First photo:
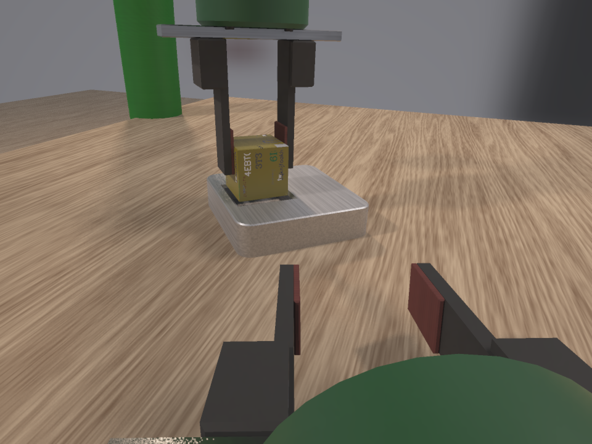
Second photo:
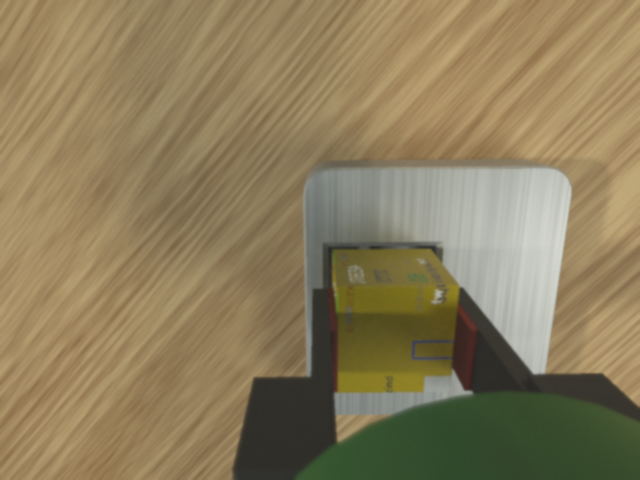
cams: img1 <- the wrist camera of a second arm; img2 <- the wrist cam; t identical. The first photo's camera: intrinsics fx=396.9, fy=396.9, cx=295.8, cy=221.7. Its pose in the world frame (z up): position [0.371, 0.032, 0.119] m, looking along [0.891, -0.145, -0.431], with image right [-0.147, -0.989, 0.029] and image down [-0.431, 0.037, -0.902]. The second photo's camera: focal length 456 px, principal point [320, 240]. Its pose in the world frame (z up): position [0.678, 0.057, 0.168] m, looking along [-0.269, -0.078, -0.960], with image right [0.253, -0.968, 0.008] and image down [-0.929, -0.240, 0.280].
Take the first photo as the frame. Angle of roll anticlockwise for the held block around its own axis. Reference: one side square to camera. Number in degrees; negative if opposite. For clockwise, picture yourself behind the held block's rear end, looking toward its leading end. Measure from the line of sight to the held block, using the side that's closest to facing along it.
18

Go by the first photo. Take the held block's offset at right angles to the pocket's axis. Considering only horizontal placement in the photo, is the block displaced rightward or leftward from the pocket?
It's displaced leftward.

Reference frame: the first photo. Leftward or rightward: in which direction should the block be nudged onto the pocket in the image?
Rightward

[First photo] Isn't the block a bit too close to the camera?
No
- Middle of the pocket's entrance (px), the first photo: [257, 191]
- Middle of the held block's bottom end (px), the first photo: [256, 190]
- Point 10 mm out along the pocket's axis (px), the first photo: [257, 177]
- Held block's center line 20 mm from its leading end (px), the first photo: [255, 161]
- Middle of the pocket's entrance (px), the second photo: [381, 298]
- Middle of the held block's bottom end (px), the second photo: [379, 294]
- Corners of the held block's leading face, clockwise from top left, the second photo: [332, 249], [430, 248], [424, 336], [332, 337]
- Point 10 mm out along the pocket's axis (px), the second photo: [385, 310]
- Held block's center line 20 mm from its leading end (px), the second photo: [388, 320]
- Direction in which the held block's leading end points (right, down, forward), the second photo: [-0.01, -0.28, 0.96]
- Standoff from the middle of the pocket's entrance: 0.02 cm
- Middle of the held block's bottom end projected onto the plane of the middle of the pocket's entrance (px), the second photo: [379, 294]
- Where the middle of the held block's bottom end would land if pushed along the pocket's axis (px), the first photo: [256, 190]
